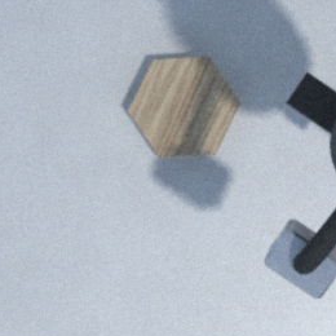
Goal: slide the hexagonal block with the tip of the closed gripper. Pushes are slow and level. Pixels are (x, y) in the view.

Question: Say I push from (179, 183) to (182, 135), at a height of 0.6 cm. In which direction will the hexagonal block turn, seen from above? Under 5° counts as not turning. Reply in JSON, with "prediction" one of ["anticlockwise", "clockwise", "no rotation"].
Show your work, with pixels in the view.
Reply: In the view, it goes mostly up.
The center of mass is at (184, 107).
The push's line passes through the center of mass.
Pushing up, through the center of mass, slides it with almost no turn.
Answer: {"prediction": "no rotation"}
